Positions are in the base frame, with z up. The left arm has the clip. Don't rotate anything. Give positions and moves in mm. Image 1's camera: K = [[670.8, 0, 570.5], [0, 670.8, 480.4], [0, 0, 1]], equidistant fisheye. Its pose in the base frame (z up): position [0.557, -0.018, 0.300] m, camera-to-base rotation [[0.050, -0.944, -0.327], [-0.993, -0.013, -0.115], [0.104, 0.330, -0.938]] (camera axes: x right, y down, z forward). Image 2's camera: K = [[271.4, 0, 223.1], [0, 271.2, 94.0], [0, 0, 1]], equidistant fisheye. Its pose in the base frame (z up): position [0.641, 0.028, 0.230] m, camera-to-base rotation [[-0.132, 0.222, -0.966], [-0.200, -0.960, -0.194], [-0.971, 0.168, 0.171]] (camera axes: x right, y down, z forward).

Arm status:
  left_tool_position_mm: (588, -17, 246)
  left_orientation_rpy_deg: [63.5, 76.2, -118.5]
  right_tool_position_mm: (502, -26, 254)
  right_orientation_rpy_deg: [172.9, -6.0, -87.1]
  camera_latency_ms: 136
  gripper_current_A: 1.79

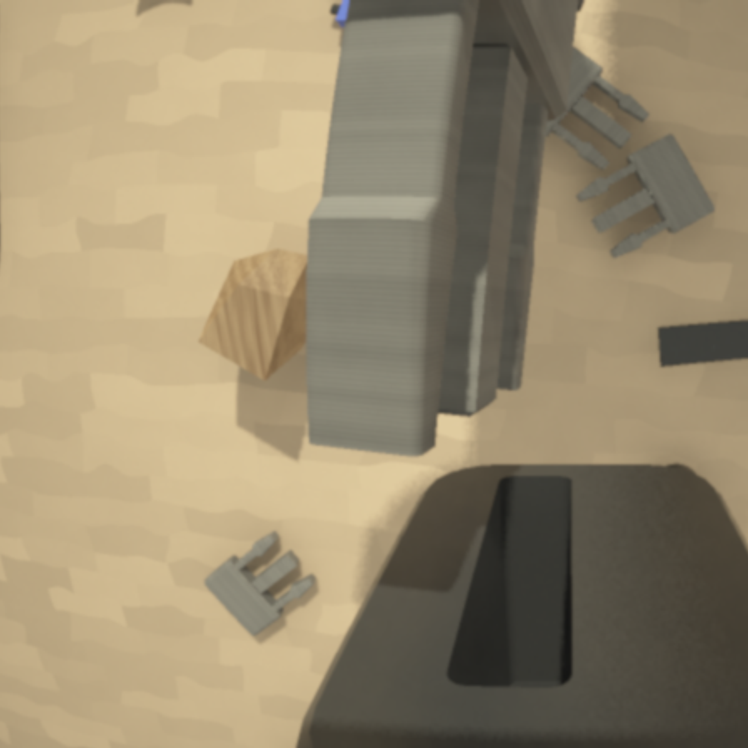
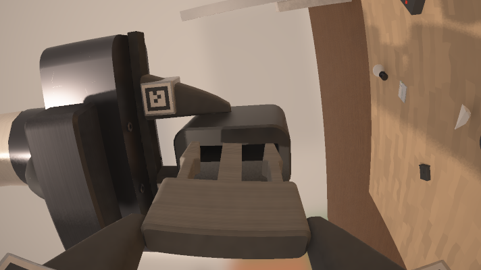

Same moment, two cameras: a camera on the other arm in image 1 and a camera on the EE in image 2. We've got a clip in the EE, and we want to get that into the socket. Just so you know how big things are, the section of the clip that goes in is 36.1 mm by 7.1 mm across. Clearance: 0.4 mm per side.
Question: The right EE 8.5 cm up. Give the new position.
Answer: (502, -26, 339)
